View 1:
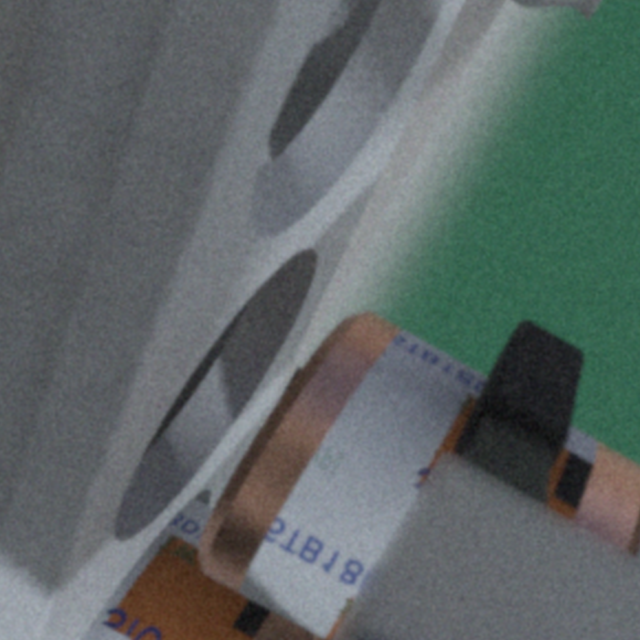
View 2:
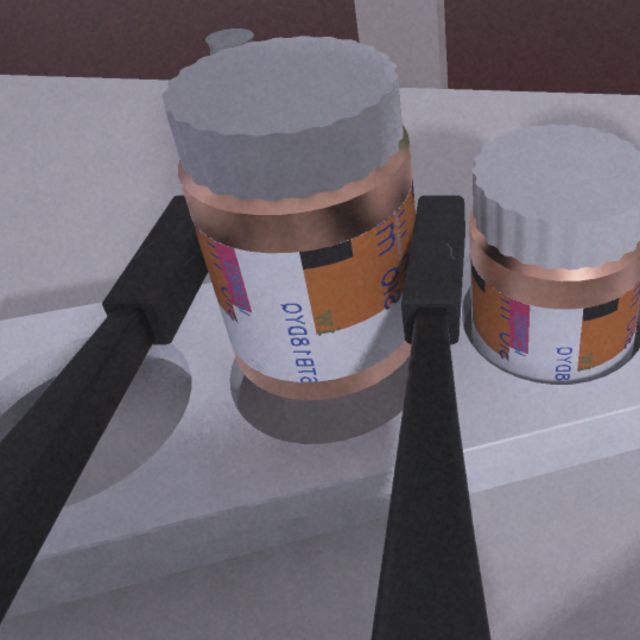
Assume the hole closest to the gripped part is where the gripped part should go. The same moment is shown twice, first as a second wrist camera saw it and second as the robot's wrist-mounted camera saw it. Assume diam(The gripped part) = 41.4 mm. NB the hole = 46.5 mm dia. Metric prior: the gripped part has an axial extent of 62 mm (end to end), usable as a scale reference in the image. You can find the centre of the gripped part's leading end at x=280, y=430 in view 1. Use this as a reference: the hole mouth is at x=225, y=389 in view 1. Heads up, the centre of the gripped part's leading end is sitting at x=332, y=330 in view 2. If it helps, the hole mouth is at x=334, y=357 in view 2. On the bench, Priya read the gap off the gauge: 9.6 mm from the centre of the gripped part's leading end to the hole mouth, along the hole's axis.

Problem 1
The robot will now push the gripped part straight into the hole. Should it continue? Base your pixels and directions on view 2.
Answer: Yes. It's lined up and straight, so push it straight in.
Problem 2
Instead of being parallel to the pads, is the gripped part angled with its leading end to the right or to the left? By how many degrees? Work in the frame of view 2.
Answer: 0 deg
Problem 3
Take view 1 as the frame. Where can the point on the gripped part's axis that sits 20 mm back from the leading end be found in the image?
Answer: x=404, y=498
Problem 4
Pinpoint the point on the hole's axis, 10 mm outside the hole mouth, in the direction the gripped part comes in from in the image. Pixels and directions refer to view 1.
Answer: x=287, y=424
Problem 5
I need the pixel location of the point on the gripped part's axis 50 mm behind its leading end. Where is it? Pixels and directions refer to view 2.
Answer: x=295, y=138
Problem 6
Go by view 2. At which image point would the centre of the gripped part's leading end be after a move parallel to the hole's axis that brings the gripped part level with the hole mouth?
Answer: x=337, y=359
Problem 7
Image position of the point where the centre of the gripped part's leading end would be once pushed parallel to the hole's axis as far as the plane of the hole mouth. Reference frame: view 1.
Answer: x=220, y=396
